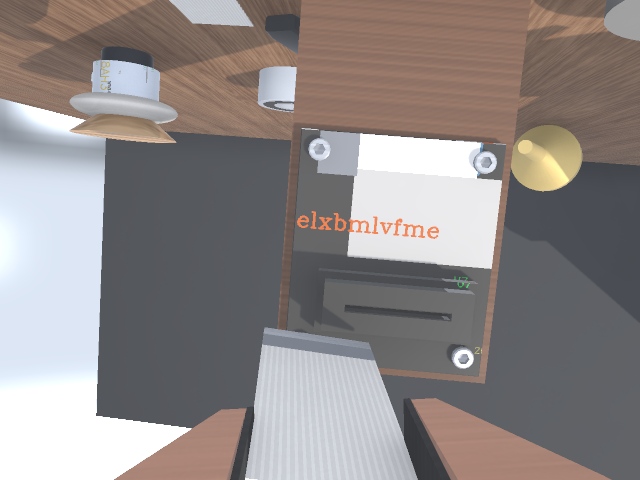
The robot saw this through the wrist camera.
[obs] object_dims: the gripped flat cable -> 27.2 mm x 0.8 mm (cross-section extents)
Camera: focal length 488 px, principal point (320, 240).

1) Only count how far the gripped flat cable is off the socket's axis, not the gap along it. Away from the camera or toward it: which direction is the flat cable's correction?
Toward the camera.
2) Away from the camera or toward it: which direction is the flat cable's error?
Away from the camera.
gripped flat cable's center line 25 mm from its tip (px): (323, 385)
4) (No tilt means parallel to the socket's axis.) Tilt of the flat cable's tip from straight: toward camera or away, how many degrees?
Toward, 7°
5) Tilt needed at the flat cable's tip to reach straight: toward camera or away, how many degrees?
Away, 7°
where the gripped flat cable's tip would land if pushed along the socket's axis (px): (317, 330)
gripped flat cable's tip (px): (316, 336)
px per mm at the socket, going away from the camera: 3.7
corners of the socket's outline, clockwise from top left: (344, 305), (451, 314), (450, 320), (344, 311)
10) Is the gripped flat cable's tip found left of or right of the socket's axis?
left
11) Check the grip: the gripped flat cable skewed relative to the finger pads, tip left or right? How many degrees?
1 deg left
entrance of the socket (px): (397, 312)
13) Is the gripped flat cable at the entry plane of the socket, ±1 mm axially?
no
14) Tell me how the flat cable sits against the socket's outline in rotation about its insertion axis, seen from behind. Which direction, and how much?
Clockwise, 6 degrees
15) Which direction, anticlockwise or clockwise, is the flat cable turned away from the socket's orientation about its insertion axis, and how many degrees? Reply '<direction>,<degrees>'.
clockwise,6
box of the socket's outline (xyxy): [344, 305, 451, 320]
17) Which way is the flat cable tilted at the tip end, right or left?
Left
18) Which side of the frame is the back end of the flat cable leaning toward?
Right
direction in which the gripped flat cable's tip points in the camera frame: [-0.06, -0.21, 0.97]
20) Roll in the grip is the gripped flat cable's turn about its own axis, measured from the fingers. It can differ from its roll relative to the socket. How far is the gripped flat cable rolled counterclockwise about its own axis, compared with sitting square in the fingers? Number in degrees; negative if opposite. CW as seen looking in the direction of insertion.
-12
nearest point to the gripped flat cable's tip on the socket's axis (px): (400, 317)
